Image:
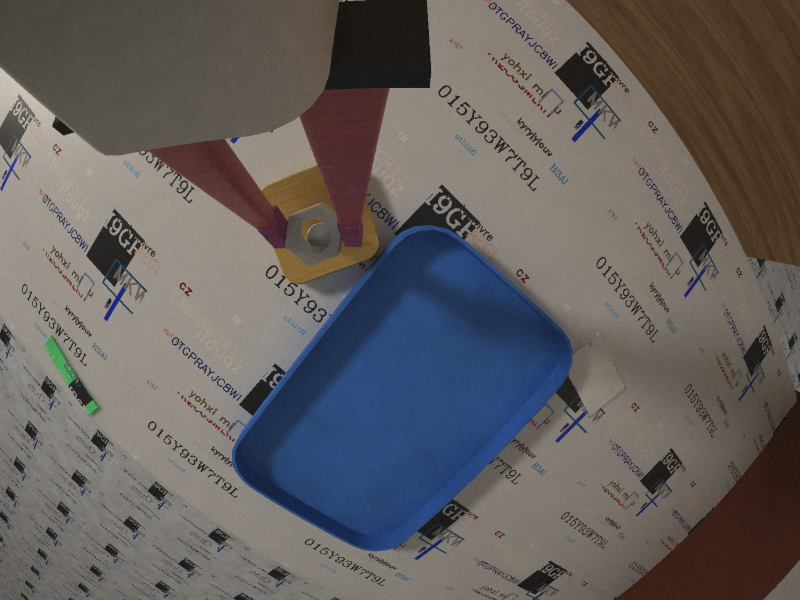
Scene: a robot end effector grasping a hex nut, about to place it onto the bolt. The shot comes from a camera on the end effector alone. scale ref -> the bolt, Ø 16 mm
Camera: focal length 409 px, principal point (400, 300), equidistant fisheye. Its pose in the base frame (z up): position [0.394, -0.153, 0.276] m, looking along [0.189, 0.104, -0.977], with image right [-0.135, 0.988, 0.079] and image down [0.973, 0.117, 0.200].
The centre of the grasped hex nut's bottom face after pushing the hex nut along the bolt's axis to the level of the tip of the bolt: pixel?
(320, 229)
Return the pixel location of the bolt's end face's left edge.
(307, 237)
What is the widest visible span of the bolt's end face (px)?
28 px
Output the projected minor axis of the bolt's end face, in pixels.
27 px
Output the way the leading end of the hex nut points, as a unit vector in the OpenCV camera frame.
[0.00, -0.37, 0.93]
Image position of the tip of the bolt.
(320, 237)
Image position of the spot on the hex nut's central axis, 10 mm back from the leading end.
(314, 234)
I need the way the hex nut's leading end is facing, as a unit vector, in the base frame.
[-0.19, 0.05, -0.98]
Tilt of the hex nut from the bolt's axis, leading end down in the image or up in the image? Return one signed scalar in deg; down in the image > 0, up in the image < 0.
-10
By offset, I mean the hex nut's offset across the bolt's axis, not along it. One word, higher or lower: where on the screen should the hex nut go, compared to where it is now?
lower
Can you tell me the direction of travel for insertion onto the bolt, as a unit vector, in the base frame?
[0.00, 0.00, -1.00]
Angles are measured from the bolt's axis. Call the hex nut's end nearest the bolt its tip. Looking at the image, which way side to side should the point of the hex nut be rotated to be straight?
Left
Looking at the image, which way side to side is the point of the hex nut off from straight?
Right
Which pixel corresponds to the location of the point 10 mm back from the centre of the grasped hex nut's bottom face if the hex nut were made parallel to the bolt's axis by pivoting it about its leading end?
(315, 231)
